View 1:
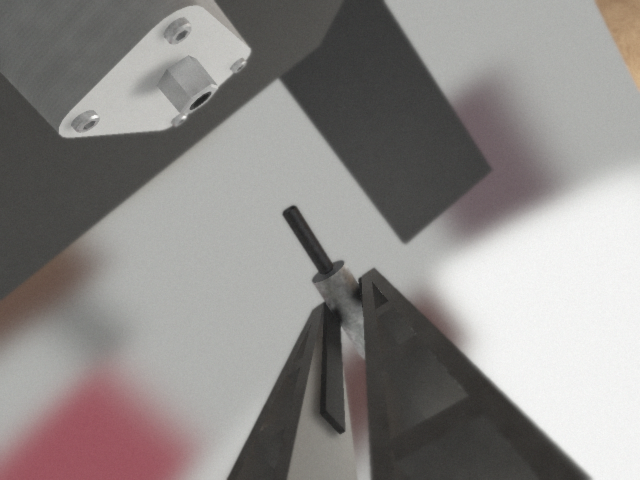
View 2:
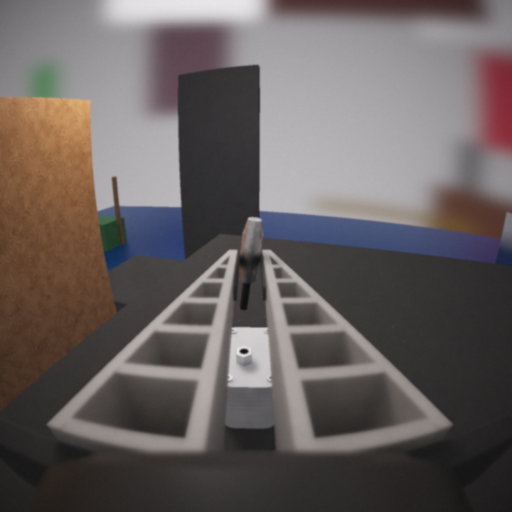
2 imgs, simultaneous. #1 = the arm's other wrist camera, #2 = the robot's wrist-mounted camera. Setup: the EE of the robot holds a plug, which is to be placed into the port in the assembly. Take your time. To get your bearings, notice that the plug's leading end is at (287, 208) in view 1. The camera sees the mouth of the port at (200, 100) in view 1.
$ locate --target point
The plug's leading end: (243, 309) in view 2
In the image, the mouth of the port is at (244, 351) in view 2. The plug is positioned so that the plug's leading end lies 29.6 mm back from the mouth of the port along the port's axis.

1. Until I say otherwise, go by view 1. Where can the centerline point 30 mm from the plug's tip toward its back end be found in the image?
(352, 310)
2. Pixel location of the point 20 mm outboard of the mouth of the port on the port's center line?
(261, 174)
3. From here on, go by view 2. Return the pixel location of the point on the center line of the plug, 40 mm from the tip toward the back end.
(252, 236)
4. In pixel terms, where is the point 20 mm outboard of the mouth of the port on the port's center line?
(243, 323)
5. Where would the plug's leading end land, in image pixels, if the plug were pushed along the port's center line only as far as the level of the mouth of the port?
(244, 352)
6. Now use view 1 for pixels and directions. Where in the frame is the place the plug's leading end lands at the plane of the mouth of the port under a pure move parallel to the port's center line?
(199, 100)
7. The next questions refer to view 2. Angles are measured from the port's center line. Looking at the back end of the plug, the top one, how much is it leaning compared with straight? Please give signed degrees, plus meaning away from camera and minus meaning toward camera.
-2°
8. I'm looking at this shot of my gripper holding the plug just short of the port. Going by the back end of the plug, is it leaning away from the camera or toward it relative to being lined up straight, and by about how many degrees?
Toward the camera, 2°
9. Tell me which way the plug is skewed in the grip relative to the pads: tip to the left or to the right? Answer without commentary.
Left
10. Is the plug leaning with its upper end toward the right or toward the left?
Its upper end is leaning toward the right.
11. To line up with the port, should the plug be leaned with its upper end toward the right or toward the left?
Its upper end should be leaned toward the left.
